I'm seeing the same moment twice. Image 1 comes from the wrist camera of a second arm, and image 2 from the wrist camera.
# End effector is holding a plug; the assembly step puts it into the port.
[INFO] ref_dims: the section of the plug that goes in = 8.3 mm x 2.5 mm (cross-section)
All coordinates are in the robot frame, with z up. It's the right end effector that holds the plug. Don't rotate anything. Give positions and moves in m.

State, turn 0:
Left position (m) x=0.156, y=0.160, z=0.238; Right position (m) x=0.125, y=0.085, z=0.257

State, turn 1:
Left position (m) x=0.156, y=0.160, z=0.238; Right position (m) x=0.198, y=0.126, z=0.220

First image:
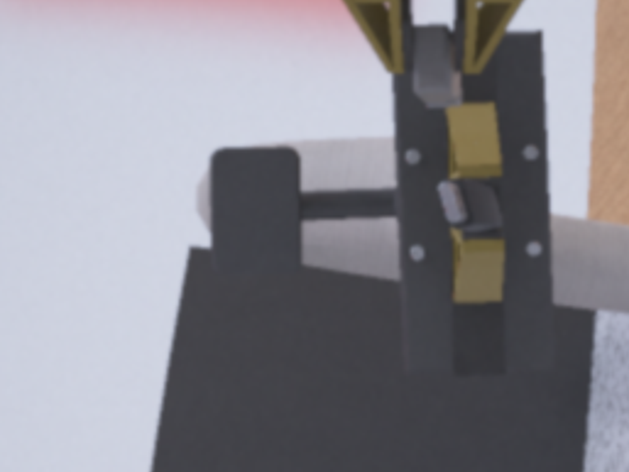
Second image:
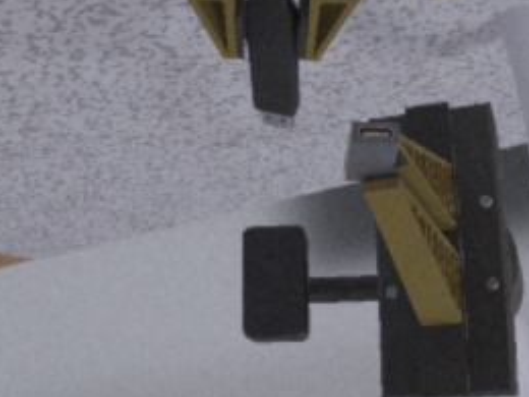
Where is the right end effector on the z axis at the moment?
0.220
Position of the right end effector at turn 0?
x=0.125, y=0.085, z=0.257
